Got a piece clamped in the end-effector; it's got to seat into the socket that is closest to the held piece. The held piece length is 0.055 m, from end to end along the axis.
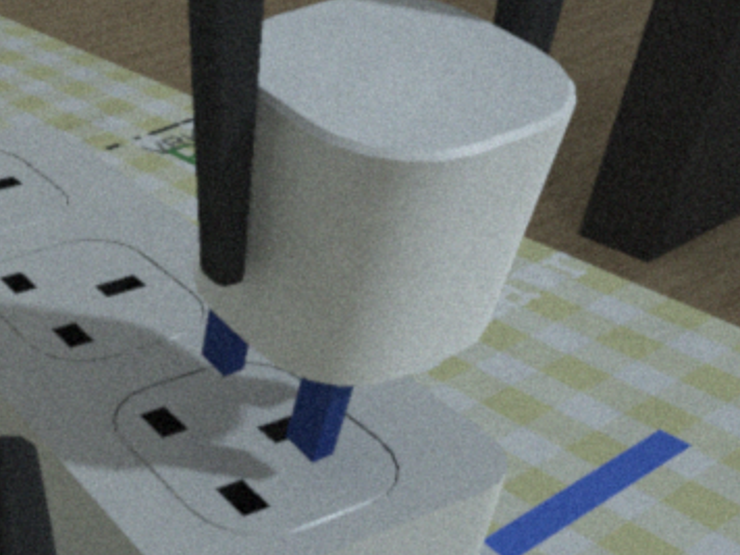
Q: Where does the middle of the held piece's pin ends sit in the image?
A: [311, 384]
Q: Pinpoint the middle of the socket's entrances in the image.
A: [250, 440]
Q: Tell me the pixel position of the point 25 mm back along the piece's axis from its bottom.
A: [345, 258]
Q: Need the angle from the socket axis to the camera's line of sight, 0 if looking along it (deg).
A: 53
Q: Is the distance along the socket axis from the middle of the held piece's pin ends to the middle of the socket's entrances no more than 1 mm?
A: no
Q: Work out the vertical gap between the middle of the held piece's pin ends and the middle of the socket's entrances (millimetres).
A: 7.4
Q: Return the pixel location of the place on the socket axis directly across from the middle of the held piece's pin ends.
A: [256, 403]
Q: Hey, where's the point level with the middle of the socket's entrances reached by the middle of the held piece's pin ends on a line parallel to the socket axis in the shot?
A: [304, 421]
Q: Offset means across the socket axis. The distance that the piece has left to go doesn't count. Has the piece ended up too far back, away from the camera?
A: Yes
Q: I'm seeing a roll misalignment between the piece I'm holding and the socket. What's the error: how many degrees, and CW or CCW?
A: 2° CCW
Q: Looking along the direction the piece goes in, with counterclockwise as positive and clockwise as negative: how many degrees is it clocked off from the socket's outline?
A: 2°
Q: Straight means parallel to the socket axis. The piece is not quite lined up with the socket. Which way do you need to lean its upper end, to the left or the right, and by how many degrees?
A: To the left, 3°
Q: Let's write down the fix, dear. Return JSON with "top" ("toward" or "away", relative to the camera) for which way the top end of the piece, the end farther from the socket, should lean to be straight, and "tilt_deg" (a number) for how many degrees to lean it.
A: {"top": "away", "tilt_deg": 7}
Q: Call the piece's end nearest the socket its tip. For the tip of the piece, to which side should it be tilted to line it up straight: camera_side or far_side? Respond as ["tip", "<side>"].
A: ["tip", "camera_side"]
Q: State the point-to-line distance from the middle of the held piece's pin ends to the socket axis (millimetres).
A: 10.8
